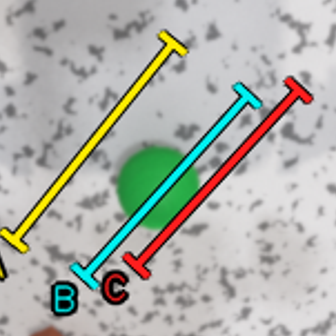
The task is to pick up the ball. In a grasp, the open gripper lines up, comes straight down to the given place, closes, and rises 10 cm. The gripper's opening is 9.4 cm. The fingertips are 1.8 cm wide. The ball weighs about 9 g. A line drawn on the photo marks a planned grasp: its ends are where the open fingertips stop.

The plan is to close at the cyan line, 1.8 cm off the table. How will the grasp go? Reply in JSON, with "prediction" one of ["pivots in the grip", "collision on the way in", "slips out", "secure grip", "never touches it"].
{"prediction": "secure grip"}
